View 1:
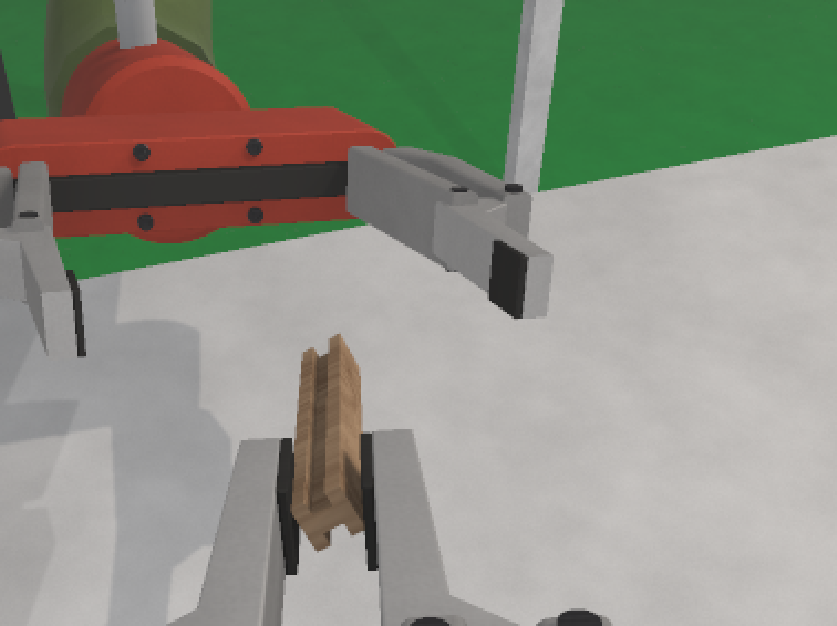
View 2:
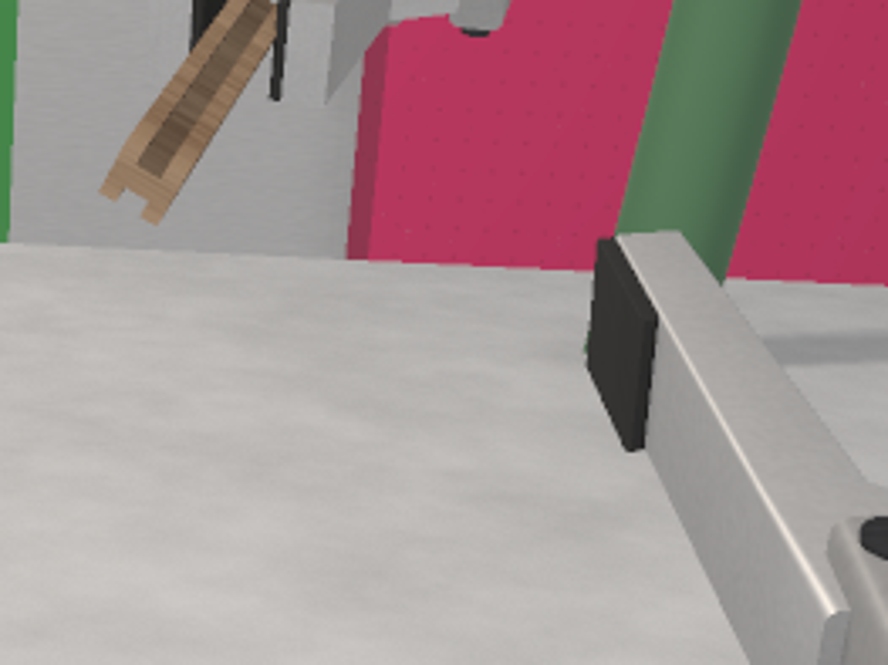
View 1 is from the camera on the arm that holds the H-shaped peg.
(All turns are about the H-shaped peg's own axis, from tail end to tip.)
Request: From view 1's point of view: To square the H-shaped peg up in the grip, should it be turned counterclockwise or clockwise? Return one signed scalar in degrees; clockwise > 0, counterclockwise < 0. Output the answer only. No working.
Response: 24

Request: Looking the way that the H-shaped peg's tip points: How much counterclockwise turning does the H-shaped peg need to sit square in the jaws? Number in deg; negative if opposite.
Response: -24
